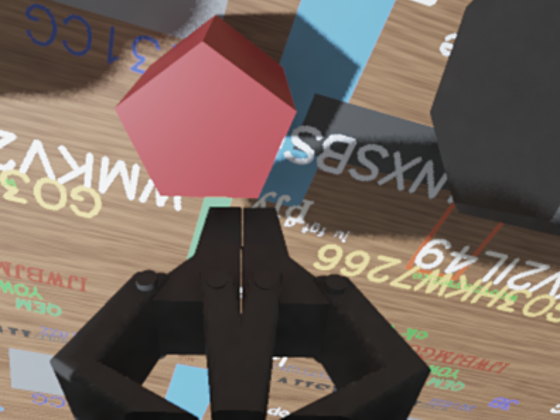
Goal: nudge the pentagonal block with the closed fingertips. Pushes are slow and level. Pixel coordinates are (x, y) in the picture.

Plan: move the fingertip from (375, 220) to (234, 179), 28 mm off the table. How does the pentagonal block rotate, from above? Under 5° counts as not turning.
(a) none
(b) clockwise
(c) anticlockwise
b
